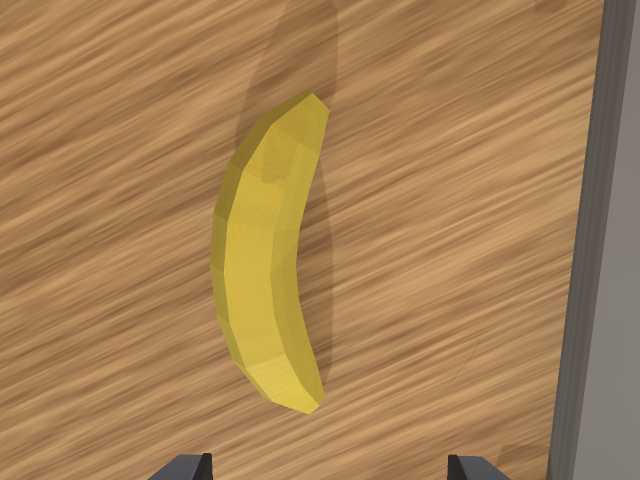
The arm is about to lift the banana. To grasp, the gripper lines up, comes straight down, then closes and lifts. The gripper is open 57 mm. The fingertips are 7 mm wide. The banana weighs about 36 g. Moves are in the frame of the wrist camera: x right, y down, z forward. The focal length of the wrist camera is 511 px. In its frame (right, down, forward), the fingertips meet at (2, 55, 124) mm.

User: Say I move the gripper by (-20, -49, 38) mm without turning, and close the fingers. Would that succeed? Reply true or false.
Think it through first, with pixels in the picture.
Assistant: Open fingertips: (175, 258) and (354, 258)
Their height above the table: 7 mm
Way in: clear.
The fingers overlap it by 16 mm from their tips.
Width at the pads: 27 mm
Once gripped, the pads press on it head-on.
Weight: about 36 g
Center of mass: (267, 264), 4 mm horizontally from the middle of where it's gripped
The pads can hold that.
Answer: true

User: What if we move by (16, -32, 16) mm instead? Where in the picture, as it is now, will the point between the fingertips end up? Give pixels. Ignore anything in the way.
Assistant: (384, 324)

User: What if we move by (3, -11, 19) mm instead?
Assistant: (338, 398)

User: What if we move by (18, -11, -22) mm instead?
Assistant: (422, 459)
